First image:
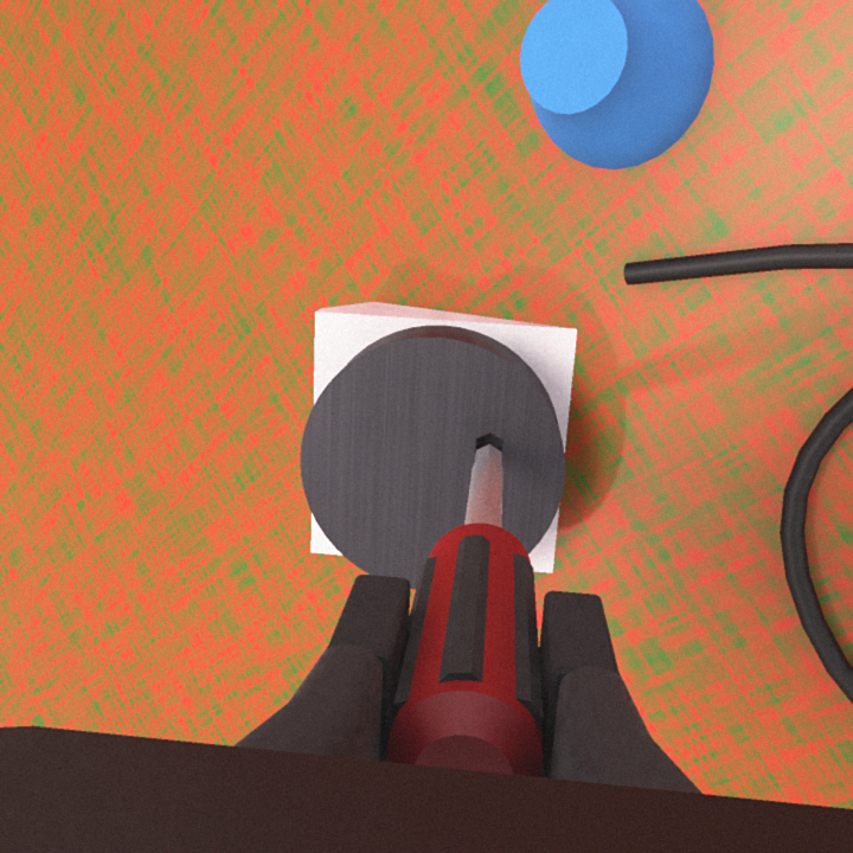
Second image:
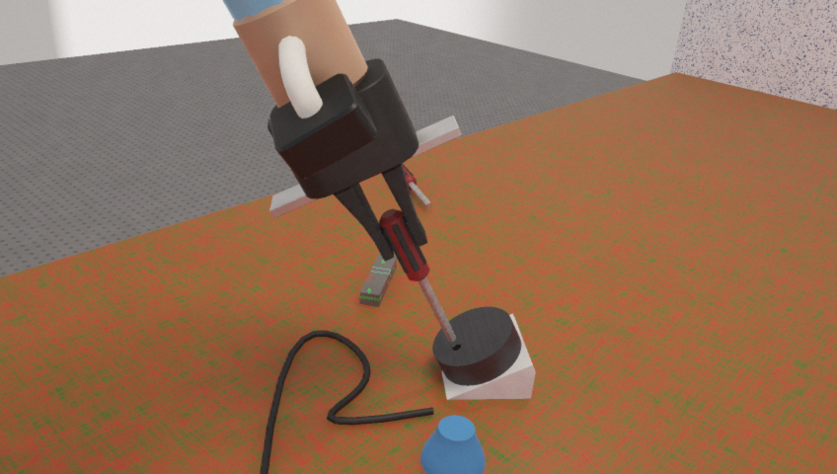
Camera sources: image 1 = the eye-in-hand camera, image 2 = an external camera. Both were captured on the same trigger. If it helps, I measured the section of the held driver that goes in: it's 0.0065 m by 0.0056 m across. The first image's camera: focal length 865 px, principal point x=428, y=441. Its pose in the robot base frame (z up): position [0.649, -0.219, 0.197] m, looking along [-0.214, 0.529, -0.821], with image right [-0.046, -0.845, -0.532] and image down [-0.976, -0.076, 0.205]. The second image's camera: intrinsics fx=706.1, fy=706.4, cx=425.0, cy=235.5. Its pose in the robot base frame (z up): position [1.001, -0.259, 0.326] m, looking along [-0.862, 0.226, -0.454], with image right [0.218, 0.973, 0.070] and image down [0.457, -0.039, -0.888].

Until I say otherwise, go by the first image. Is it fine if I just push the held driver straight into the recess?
Yes. It's lined up and straight, so push it straight in.
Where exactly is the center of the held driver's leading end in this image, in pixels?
x=488, y=457
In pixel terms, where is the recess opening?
x=489, y=447
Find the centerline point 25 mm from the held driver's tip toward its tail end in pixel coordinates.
x=485, y=494
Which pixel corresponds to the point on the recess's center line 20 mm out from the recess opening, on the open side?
x=487, y=474
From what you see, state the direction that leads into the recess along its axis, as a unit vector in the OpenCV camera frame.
[0.09, -0.27, 0.96]
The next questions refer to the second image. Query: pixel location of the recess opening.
x=456, y=347
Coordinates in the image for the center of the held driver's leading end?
x=452, y=339
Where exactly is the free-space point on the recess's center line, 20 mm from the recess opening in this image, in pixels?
x=445, y=326
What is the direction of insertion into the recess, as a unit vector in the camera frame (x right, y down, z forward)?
[0.39, 0.80, 0.46]
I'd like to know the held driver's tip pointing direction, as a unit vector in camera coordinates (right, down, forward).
[0.39, 0.80, 0.46]
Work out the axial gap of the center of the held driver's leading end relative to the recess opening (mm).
7.6
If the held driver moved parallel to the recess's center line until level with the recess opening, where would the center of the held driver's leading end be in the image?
x=456, y=347
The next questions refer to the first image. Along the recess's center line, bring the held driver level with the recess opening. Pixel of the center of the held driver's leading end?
x=489, y=448
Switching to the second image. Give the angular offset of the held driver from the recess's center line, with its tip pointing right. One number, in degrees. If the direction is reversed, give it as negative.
-0.2
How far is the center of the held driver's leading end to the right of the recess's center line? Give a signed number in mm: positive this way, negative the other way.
0.0
